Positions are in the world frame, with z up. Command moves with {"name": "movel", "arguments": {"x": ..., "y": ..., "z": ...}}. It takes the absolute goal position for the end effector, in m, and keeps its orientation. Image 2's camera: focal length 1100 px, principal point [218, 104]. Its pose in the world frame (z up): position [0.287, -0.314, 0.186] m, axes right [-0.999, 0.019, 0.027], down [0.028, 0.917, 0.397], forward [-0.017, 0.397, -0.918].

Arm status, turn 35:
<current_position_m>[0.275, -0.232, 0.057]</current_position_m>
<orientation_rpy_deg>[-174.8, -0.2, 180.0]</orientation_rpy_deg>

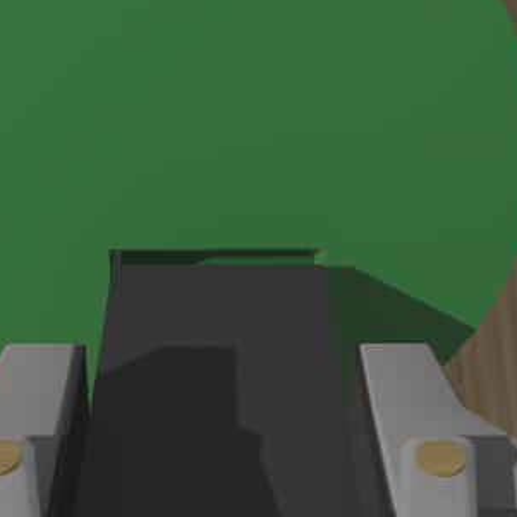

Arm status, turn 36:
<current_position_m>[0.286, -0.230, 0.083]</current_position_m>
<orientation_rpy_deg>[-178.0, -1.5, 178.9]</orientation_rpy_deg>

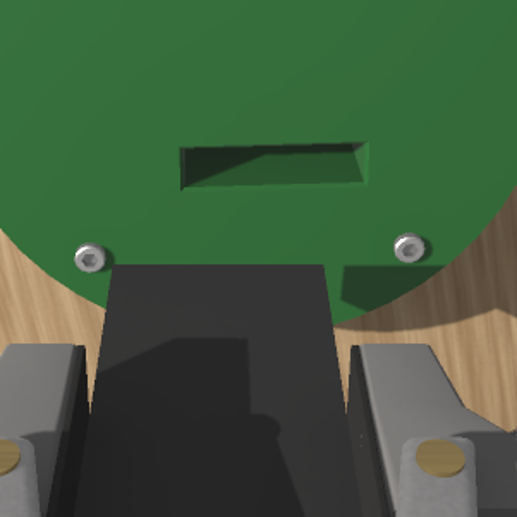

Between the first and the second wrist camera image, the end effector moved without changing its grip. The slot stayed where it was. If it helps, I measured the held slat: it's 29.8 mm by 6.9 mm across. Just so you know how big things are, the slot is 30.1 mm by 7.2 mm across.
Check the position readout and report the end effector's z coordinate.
0.083

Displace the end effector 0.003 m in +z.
{"name": "movel", "arguments": {"x": 0.286, "y": -0.230, "z": 0.086}}

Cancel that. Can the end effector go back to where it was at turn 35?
{"name": "movel", "arguments": {"x": 0.275, "y": -0.232, "z": 0.057}}
